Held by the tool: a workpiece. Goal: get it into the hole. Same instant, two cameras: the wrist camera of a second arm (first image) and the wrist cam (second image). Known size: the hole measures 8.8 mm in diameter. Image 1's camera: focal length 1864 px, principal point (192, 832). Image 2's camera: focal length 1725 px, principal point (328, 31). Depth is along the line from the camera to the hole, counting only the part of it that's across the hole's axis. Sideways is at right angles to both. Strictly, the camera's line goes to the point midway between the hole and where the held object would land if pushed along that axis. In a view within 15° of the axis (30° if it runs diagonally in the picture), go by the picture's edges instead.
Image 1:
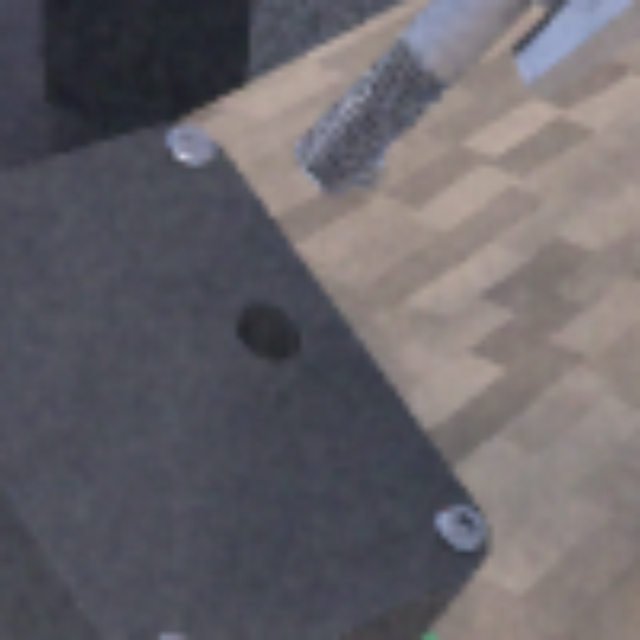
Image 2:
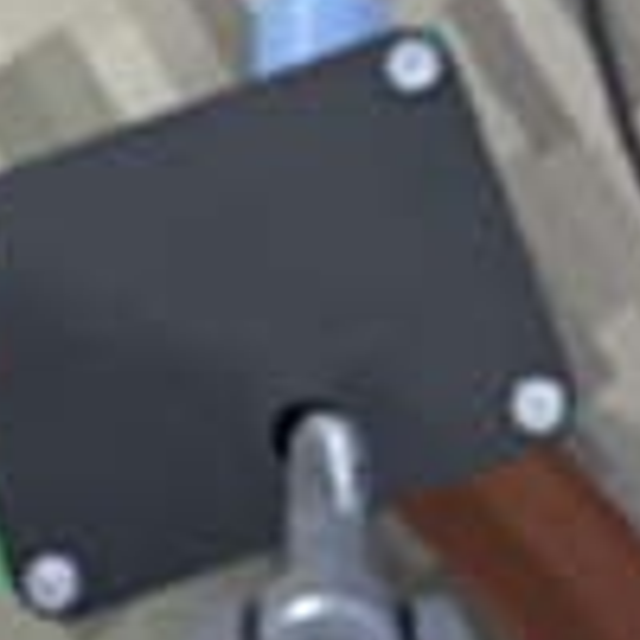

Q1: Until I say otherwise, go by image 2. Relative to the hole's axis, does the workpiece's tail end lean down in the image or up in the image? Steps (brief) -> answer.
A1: Tip at (328, 447)
30 mm back along its center line: (328, 608)
If it were straight, that would be at (321, 488)
The difference has a component of 123.5 px down in the image
At about 11.33 px/mm, that's 123.5 / 11.33 = 10.9 mm
Its tail end leans asin(10.9 / 30) = 21° that way, so its tip points up in the image
Answer: Down
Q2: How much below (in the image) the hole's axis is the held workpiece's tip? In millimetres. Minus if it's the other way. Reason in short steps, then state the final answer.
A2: Tip at (328, 447), hole at (305, 435)
Gap along the axis ≈ 25.4 mm
Pushed straight in, it lands at (333, 421)
Its miss has a component of 13.7 px up in the image
Scale that way ≈ 8.33 px/mm
Offset = 13.7 / 8.33 = 1.6 mm
Answer: -1.6
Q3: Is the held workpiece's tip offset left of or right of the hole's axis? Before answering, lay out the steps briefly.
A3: Tip at (328, 447), hole at (305, 435)
Gap along the axis ≈ 25.4 mm
Pushed straight in, it lands at (333, 421)
Its miss has a component of 27.4 px right
Scale that way ≈ 8.17 px/mm
Offset = 27.4 / 8.17 = 3.4 mm
Answer: Right
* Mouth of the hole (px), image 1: (268, 332)
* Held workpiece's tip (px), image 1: (320, 168)
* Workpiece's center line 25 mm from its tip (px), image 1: (473, 11)
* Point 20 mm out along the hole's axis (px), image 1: (323, 224)
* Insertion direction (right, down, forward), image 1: [-0.29, 0.39, 0.87]
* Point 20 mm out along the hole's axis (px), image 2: (299, 456)
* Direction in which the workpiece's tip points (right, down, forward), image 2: [0.00, -0.25, 0.97]
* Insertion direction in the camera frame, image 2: [0.02, 0.12, 0.99]
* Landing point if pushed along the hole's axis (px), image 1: (250, 310)
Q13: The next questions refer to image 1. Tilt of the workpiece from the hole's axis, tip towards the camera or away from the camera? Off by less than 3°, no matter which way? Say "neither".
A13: Towards
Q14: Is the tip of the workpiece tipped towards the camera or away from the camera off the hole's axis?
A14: Towards
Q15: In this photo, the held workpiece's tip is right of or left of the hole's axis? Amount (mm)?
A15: Left, 3.3 mm
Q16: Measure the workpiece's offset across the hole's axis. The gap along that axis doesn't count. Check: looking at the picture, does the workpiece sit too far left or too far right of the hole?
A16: Too far left
